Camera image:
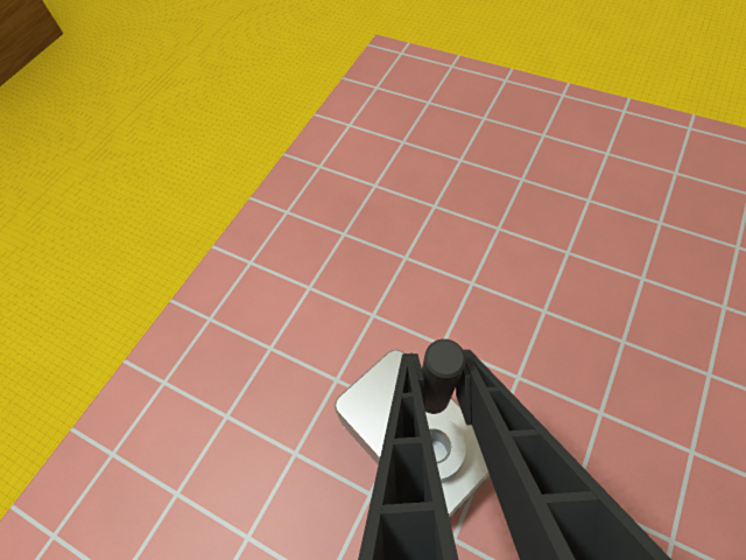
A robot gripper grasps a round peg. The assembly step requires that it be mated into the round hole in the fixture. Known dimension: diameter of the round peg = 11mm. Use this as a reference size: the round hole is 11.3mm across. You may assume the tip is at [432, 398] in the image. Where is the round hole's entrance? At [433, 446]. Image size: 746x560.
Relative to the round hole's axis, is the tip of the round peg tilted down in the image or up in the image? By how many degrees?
3 deg up

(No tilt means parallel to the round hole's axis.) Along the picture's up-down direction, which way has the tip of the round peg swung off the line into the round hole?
Upward

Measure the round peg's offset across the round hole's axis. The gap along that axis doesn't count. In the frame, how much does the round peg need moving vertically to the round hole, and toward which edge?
6.8 mm, toward the bottom edge

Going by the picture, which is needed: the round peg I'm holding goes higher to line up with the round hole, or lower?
lower

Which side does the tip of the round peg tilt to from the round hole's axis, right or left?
Left
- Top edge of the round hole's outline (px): [433, 431]
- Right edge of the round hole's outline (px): [448, 445]
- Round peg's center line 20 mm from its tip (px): [438, 380]
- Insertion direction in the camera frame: [0.08, 0.51, 0.86]
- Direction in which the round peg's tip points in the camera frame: [0.02, 0.47, 0.88]

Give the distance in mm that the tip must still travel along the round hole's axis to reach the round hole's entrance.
Unclear from nearly end-on: roughly 28 to 51 mm. A look from the side would settle it.
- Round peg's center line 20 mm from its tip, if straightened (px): [433, 377]
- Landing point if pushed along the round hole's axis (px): [431, 428]
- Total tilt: 5 deg
